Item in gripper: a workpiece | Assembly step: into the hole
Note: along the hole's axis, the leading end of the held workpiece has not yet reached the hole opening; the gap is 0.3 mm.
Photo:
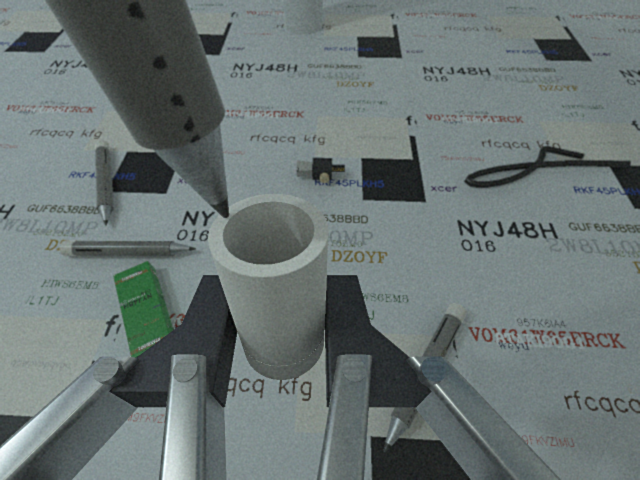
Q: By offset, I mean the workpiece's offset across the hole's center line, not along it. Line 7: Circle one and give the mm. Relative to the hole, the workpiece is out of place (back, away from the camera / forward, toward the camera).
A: Back, away from the camera, 6.1 mm
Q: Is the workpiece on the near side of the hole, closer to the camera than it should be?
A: No
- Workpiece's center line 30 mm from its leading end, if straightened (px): (181, 40)
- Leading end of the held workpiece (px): (225, 215)
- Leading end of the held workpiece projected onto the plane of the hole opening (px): (226, 216)
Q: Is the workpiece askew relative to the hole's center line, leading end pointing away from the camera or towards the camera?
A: Away
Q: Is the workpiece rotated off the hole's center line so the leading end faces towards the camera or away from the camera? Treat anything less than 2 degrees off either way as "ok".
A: Away
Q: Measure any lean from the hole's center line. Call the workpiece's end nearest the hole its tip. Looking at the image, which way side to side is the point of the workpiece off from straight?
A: Right
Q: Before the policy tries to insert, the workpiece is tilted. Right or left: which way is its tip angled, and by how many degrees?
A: Right, 8.3 degrees
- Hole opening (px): (269, 230)
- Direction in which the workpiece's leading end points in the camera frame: [0.12, 0.62, 0.78]
